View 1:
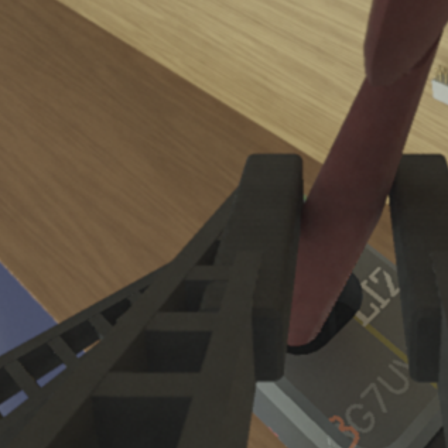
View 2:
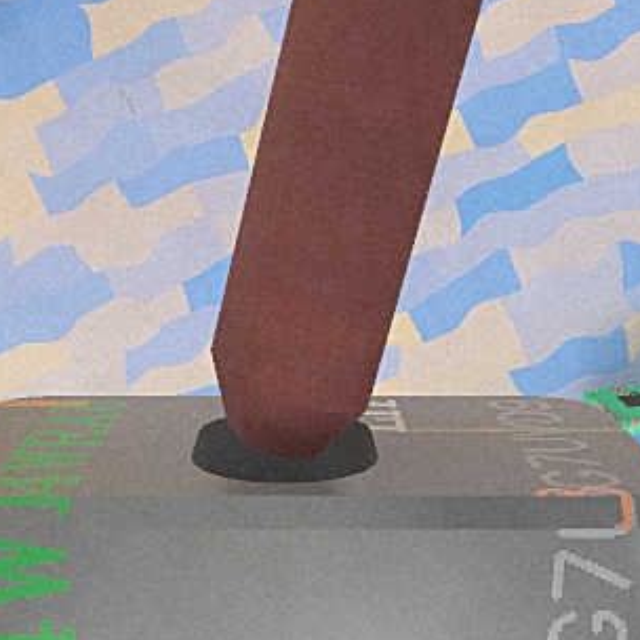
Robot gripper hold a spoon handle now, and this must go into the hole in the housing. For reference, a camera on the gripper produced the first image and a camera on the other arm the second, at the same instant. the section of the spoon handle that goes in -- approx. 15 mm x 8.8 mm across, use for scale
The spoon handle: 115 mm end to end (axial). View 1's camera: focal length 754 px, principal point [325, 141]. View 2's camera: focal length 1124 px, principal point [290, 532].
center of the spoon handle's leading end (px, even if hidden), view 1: [301, 308]
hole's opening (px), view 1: [313, 307]
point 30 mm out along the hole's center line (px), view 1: [301, 207]
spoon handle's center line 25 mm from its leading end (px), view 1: [323, 255]
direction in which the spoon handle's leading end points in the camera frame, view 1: [-0.15, 0.49, 0.86]
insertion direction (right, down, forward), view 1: [0.04, 0.63, 0.78]
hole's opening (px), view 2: [285, 443]
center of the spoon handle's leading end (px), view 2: [271, 436]
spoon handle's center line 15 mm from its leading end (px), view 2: [330, 207]
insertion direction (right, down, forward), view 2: [0.00, 0.94, 0.34]
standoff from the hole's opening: 1.0 mm
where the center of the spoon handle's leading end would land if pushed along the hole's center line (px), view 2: [271, 450]
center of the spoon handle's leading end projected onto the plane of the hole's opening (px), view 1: [302, 311]
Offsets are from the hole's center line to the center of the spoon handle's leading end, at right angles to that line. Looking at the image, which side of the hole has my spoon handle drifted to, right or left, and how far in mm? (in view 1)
Left, 2.0 mm
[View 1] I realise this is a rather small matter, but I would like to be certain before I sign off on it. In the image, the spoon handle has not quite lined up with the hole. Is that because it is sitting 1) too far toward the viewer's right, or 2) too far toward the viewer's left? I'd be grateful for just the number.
2
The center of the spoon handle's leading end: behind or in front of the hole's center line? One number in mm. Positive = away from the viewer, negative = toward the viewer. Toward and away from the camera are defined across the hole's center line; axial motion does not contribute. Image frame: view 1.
-0.5
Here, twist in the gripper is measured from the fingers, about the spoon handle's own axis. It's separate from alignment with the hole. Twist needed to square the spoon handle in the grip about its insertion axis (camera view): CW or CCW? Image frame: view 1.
CCW
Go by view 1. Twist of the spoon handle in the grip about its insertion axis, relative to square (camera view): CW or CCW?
CW
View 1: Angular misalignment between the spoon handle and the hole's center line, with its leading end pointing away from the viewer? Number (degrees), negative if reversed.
+11
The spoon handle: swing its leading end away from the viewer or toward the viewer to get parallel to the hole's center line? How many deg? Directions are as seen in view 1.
11 degrees toward
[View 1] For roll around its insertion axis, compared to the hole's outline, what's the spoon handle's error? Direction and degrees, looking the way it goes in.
Counterclockwise 16°
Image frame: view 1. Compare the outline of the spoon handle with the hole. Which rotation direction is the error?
Counterclockwise
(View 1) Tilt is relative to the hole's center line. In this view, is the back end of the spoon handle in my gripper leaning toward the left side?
No
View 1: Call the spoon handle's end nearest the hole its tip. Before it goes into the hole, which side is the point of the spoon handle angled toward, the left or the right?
It's angled toward the left.
